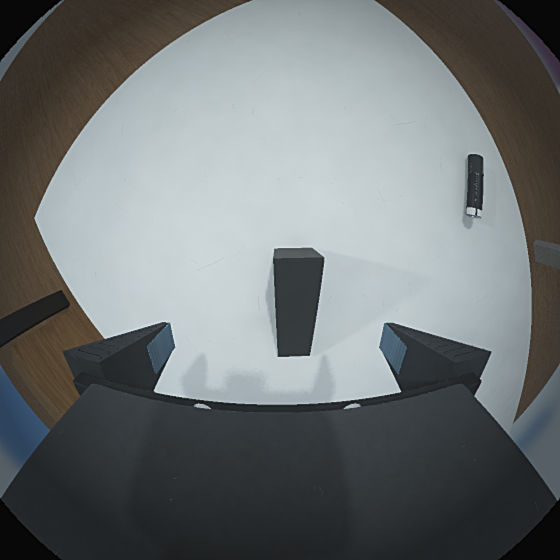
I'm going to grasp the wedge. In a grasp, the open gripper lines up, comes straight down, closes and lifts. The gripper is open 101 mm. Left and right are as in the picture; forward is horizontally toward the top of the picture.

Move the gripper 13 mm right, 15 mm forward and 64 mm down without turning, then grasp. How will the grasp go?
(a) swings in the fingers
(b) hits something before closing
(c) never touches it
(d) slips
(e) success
e

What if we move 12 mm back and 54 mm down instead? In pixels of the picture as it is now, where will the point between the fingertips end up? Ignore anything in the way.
(277, 315)

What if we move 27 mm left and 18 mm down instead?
(227, 321)

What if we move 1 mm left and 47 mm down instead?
(276, 302)

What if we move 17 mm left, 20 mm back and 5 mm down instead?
(244, 367)
